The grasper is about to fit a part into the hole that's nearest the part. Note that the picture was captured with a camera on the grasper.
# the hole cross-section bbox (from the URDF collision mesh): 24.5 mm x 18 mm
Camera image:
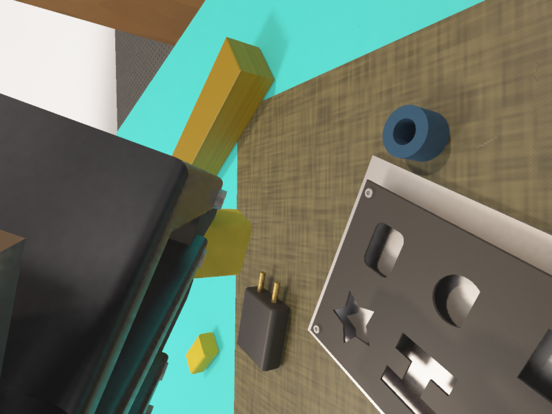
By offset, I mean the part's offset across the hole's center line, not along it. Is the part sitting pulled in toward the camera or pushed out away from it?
Pushed out away from the camera, 2.1 mm.
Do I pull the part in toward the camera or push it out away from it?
Pull it in toward the camera, 2.1 mm.
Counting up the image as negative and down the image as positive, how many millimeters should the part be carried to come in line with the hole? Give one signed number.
+6.1 mm
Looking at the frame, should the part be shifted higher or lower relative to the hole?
Lower
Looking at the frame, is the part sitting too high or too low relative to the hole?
Too high
